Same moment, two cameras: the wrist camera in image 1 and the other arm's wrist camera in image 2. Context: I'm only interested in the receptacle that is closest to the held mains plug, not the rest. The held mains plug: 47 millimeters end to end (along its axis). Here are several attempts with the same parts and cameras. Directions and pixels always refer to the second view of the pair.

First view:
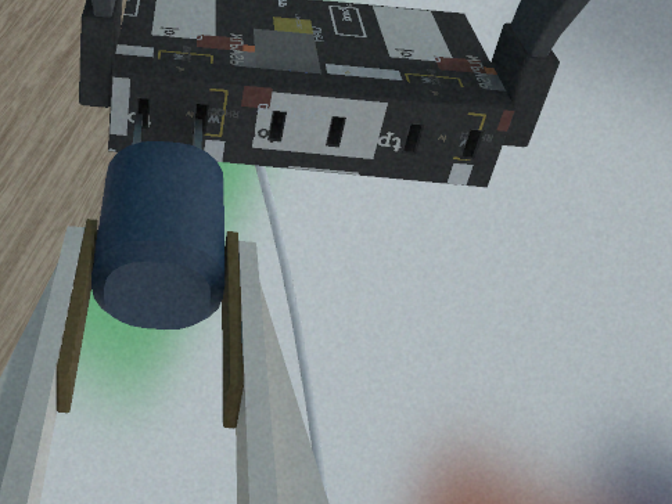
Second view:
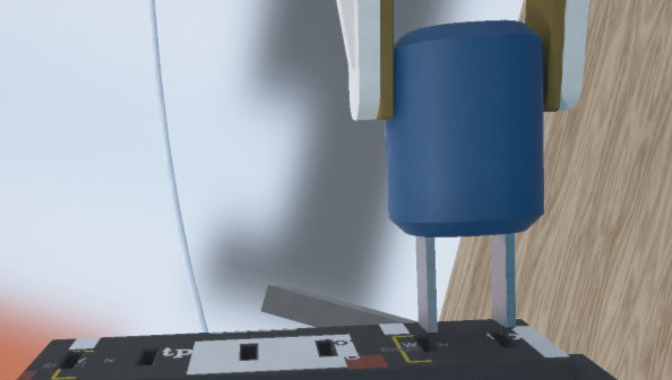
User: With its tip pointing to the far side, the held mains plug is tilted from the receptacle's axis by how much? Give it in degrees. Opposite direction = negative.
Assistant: -4

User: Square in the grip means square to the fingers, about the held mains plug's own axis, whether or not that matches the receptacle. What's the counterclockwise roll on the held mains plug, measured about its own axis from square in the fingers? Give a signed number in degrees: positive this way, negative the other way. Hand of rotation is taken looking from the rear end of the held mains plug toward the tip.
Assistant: 0

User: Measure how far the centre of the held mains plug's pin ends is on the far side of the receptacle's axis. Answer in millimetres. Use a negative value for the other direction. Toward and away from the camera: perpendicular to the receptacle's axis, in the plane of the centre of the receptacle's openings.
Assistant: +1.7

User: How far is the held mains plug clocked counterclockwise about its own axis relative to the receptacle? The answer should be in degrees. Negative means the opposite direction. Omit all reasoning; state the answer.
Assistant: +1
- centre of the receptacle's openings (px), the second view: [466, 341]

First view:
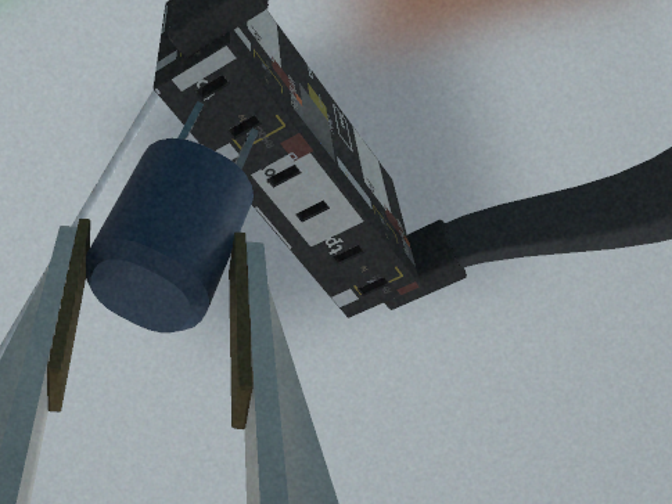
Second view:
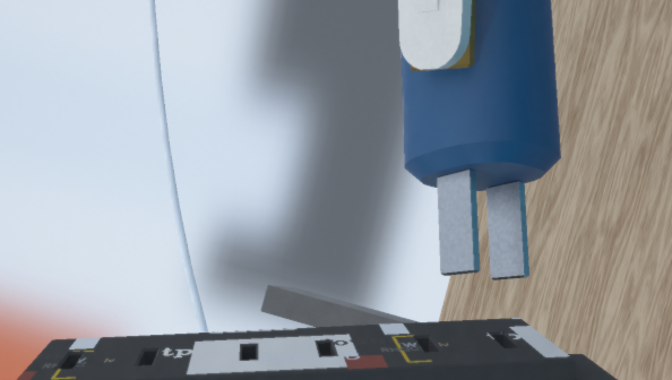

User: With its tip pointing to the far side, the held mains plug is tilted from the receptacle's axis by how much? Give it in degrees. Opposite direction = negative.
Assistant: -20

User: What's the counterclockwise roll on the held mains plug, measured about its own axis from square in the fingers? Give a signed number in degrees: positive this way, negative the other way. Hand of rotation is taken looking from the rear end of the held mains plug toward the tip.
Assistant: -13

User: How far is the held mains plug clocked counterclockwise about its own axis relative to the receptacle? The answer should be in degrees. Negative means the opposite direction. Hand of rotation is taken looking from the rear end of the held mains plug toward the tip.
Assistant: +35
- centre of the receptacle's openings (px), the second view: [466, 341]

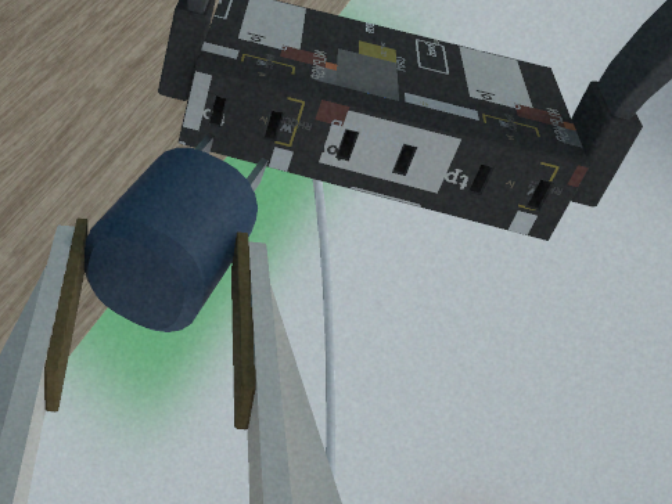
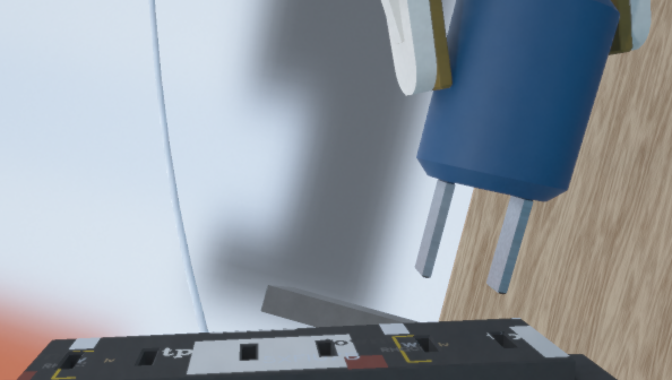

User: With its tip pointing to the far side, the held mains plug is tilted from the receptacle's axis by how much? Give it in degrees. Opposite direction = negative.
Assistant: -5

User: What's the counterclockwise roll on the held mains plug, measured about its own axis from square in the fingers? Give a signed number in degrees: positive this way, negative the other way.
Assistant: -10

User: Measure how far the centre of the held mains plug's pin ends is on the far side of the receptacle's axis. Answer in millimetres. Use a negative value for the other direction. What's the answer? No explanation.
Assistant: +4.5

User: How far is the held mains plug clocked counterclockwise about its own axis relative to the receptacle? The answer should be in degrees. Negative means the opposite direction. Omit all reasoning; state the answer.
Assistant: -3
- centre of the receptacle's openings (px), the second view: [466, 341]

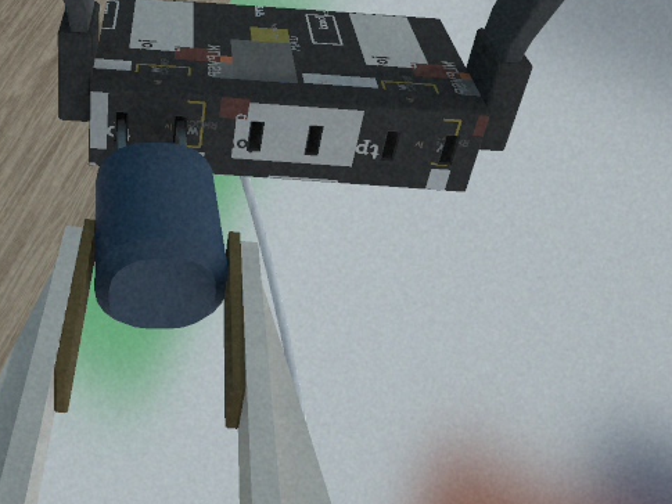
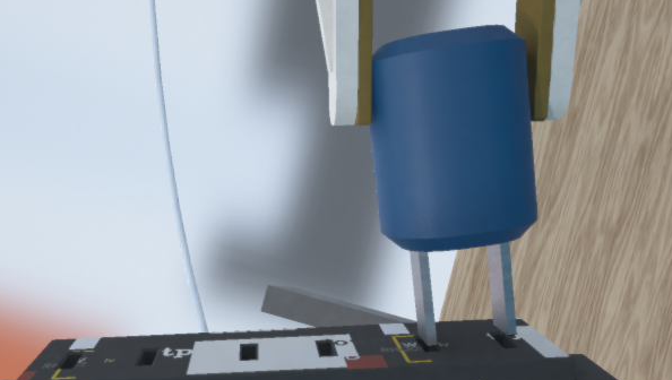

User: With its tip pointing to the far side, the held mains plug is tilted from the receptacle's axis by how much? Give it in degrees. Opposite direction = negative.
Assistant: -1

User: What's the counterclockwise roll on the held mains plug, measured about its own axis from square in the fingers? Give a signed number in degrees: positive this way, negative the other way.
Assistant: 0

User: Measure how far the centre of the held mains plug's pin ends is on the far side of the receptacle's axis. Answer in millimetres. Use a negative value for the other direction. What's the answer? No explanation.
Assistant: -0.1

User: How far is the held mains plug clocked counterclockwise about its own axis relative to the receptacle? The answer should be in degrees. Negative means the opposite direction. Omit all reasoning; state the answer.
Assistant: 0
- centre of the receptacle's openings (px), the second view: [466, 341]

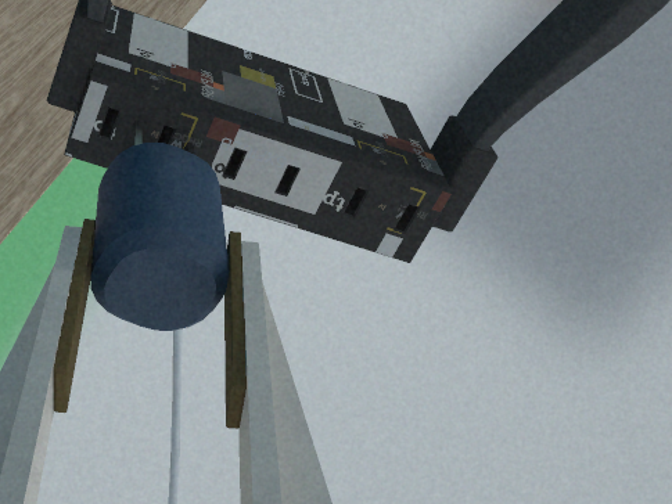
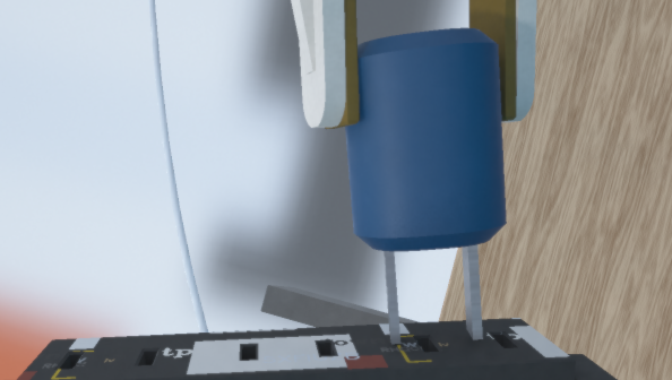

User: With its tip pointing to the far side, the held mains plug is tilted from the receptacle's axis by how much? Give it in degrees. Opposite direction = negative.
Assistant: -2

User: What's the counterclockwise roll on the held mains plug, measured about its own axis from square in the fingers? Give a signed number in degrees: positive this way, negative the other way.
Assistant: -24

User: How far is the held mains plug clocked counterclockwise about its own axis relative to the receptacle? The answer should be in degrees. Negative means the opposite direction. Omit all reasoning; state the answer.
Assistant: -9
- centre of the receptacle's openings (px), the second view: [466, 341]

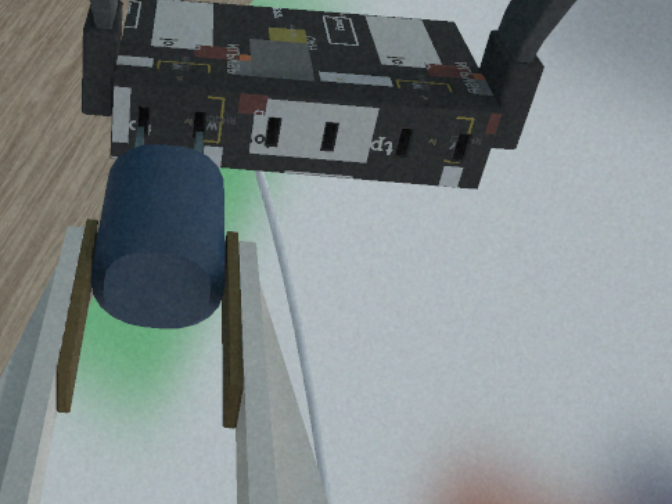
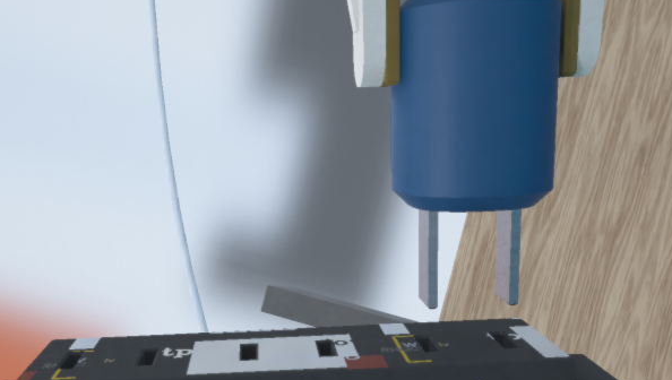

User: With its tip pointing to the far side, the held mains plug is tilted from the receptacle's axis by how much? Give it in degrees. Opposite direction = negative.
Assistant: 0

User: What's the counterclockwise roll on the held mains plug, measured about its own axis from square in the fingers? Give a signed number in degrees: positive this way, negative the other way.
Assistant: 0

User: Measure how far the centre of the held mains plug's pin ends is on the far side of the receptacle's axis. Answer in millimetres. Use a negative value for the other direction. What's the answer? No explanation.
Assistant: 0.0

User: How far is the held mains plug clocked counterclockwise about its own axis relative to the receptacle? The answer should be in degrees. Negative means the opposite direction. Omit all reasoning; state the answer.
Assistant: 0
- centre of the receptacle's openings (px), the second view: [466, 341]
